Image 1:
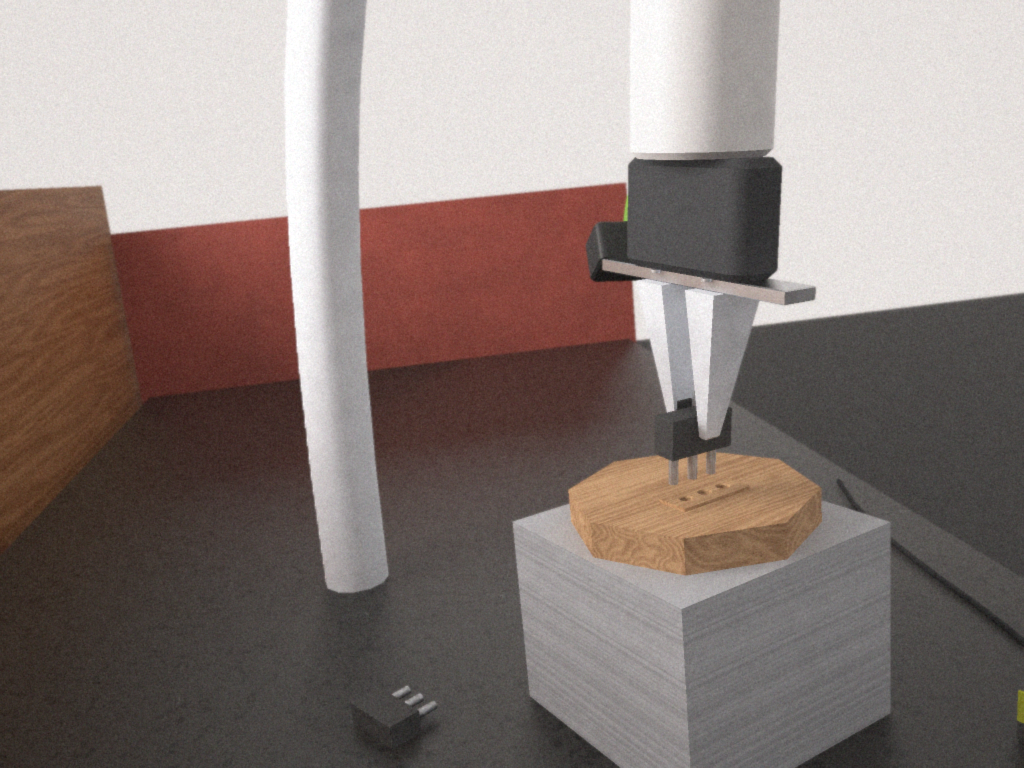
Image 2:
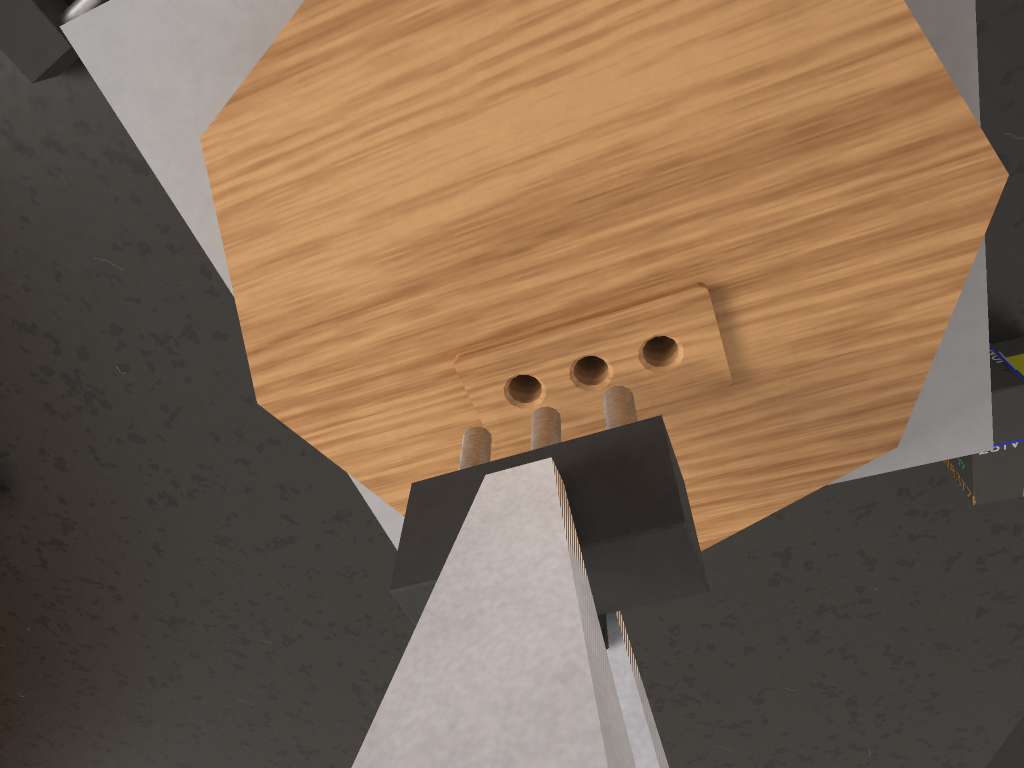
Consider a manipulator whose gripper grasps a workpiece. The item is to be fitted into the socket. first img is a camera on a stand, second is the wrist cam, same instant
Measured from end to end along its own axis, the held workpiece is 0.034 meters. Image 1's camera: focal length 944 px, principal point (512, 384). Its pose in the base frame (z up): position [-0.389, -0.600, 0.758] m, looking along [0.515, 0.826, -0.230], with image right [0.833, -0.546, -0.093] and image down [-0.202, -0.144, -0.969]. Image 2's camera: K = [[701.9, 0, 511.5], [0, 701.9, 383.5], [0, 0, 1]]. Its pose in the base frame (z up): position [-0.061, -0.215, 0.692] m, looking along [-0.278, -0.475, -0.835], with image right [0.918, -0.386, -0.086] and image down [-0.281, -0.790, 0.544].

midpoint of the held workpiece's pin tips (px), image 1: (692, 477)
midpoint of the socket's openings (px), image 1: (704, 491)
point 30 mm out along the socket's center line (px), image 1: (701, 433)
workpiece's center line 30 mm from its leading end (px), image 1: (693, 419)
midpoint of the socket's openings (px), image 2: (591, 373)
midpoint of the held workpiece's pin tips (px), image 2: (546, 418)
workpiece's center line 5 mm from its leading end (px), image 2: (546, 438)
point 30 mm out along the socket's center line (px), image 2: (592, 492)
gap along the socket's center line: 9.4 mm
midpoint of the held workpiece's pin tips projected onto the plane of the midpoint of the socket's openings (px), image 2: (548, 386)
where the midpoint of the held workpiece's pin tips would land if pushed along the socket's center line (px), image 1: (693, 496)
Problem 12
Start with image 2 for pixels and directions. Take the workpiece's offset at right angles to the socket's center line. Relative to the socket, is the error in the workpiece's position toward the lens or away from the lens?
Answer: Away from the lens
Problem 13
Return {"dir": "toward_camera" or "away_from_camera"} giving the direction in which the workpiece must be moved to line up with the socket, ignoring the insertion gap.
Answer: {"dir": "toward_camera"}
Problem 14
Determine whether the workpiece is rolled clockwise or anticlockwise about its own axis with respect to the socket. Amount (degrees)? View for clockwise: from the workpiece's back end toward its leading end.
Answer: 0°
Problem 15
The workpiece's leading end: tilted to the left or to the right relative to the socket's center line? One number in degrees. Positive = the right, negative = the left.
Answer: -3
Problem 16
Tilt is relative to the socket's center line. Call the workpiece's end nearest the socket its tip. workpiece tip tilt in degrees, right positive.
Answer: -3
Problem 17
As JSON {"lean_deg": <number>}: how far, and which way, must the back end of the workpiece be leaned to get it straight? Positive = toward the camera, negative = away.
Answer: {"lean_deg": 3}
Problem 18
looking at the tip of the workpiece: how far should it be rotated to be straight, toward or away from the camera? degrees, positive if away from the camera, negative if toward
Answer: +3°
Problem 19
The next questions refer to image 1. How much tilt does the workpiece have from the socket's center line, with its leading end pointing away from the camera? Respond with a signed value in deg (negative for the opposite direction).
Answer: +2
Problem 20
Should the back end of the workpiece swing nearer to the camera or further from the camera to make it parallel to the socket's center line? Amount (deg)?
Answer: further, 2°
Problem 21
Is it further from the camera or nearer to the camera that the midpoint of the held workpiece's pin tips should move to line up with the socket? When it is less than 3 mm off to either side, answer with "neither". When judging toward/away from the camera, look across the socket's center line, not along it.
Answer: further
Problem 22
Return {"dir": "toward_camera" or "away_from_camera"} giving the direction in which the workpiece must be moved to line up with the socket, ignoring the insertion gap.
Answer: {"dir": "away_from_camera"}
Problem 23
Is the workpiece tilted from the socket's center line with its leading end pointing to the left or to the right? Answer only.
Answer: left
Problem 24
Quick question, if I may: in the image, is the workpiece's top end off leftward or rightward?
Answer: It is off 4° rightward.
